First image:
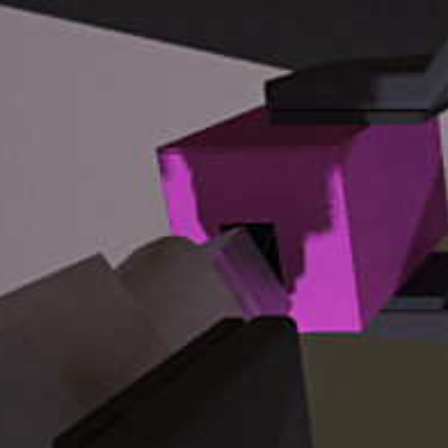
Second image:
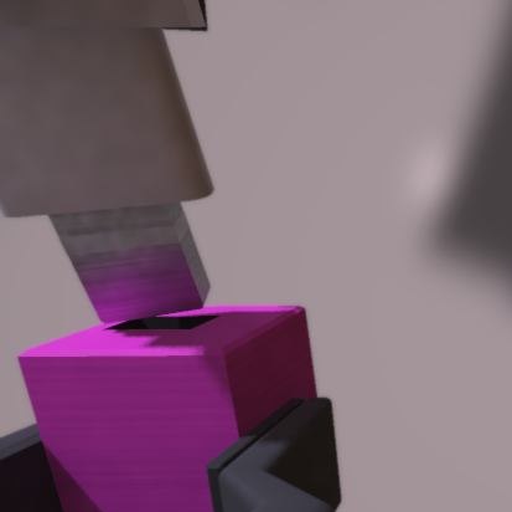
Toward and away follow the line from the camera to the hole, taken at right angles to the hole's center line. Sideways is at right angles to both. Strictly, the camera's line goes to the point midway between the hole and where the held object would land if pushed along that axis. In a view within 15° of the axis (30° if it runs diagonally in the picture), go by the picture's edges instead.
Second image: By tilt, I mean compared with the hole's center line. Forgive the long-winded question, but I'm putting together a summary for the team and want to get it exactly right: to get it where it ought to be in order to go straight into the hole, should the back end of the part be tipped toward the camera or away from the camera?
Away
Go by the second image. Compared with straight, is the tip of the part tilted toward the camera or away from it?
The tip is tilted 11° away from the camera.
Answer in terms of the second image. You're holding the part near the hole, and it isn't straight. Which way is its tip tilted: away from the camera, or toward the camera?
away
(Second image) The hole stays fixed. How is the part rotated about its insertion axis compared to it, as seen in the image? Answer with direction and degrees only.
counterclockwise 21 degrees
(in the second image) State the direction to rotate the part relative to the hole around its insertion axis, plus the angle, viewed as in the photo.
clockwise, 21°
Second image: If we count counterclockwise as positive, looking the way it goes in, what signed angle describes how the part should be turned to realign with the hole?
-21°
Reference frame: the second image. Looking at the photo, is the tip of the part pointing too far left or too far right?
It's pointing too far right.
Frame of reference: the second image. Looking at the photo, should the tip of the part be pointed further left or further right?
It should be pointed further left.
